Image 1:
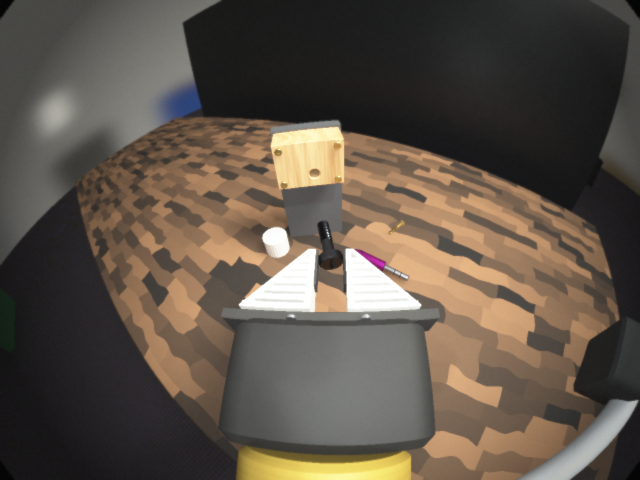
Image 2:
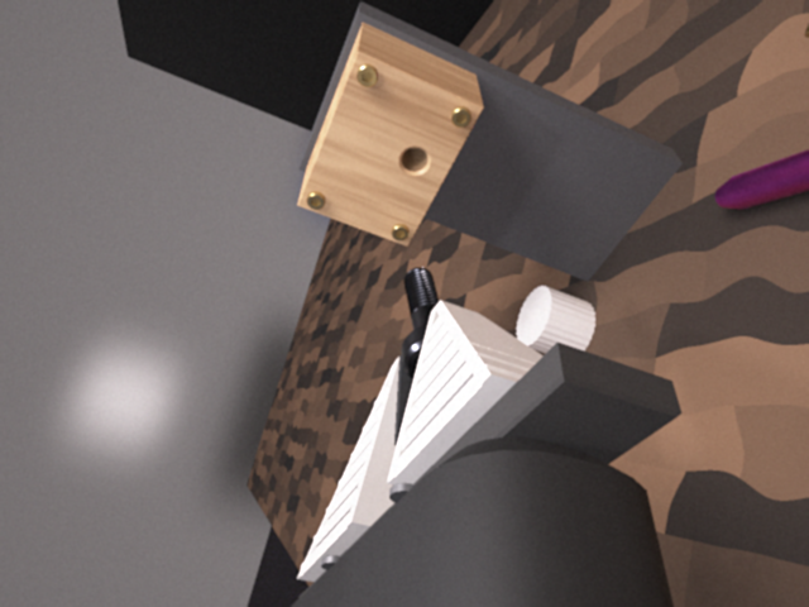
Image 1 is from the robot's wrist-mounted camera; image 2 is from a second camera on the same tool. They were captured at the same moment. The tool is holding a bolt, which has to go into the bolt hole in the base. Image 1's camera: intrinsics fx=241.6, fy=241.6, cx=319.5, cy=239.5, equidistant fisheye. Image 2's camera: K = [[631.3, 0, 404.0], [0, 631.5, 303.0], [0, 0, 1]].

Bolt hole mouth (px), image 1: (314, 173)
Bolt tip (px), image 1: (322, 224)
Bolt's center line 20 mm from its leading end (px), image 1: (328, 247)
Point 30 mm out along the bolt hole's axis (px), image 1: (317, 192)
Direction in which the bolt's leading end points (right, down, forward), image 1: [-0.16, -0.77, 0.61]
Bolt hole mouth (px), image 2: (414, 161)
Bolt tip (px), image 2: (418, 278)
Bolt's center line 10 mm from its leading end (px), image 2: (423, 302)
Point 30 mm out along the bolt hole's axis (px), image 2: (415, 206)
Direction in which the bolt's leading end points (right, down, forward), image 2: [-0.12, -0.63, 0.77]
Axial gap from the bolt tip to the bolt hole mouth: 67.1 mm
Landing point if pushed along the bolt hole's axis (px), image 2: (415, 160)
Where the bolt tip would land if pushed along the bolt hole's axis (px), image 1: (314, 173)
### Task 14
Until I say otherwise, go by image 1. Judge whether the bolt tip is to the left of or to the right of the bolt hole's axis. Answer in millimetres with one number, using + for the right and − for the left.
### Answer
0.3
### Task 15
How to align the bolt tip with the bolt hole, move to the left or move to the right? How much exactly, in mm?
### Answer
0.3 mm left
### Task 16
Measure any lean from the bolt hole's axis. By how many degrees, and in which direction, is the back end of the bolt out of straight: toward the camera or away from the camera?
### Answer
6°, away from the camera
